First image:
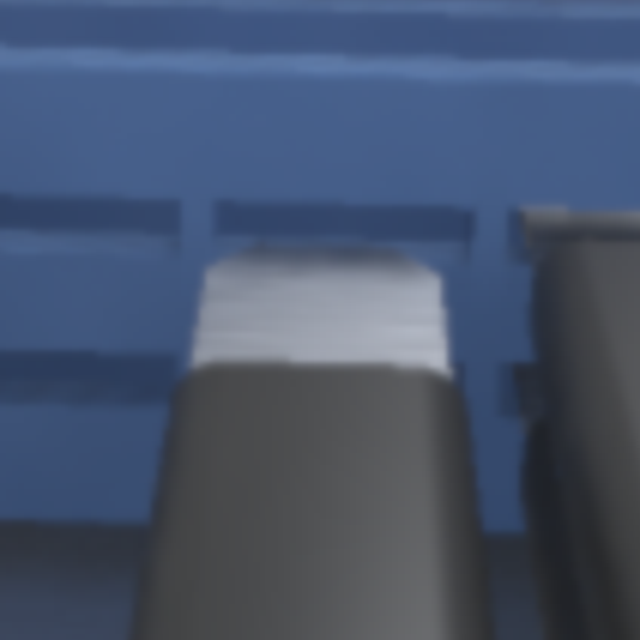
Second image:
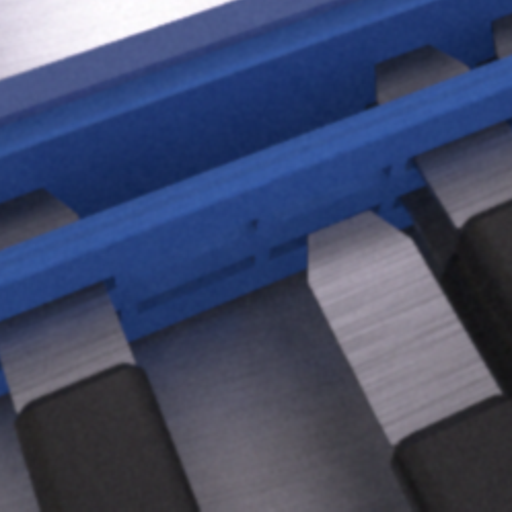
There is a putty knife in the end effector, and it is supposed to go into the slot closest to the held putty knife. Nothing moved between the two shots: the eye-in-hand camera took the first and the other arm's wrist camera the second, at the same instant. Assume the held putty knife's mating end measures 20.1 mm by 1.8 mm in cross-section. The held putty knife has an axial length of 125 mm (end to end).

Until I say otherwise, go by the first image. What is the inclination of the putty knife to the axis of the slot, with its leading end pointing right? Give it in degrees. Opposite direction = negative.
0
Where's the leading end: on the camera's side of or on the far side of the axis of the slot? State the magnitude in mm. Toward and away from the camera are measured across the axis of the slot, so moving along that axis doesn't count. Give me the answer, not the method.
camera's side, 0.5 mm
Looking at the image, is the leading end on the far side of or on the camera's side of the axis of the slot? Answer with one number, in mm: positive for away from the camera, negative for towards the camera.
-0.5
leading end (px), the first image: (323, 249)
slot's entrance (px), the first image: (343, 232)
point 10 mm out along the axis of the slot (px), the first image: (343, 271)
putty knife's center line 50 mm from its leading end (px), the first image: (316, 506)
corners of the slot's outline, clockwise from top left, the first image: (213, 200), (474, 207), (471, 264), (213, 257)
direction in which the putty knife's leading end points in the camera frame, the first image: [0.02, -0.31, 0.95]
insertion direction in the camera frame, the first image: [0.01, -0.30, 0.95]
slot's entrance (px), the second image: (332, 195)
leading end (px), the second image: (338, 223)
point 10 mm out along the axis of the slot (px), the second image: (358, 241)
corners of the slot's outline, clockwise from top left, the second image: (273, 211), (392, 164), (388, 179), (272, 225)
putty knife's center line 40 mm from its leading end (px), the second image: (456, 438)
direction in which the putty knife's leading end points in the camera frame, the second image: [-0.39, -0.74, 0.55]
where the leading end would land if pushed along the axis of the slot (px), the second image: (324, 197)
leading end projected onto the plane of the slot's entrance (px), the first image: (323, 227)
